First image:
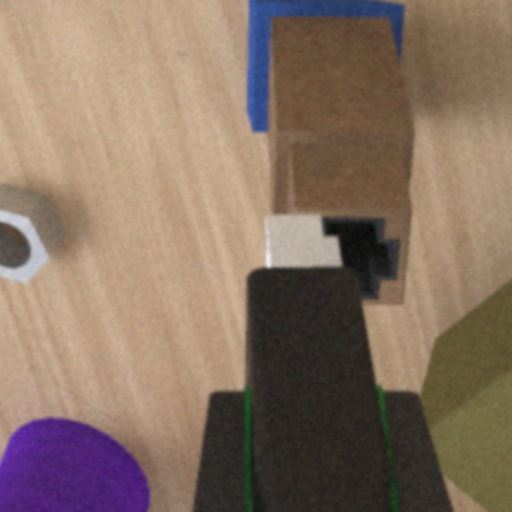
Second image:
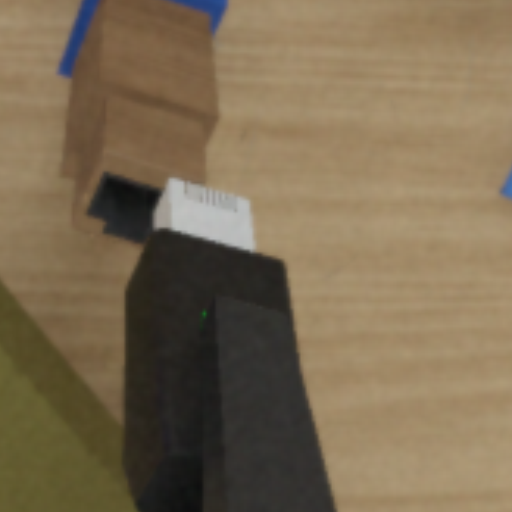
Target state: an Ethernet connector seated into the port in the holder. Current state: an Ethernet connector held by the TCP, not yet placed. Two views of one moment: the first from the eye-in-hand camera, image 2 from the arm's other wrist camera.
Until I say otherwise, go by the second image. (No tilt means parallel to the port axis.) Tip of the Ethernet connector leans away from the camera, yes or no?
No
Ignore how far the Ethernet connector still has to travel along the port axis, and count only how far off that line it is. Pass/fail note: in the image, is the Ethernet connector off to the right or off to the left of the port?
Off to the right
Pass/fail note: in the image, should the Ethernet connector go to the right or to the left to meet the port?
To the left
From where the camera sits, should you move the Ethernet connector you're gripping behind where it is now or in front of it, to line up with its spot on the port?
Behind
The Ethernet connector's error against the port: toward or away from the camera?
Toward
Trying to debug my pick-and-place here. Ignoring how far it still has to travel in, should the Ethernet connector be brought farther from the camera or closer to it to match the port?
Farther
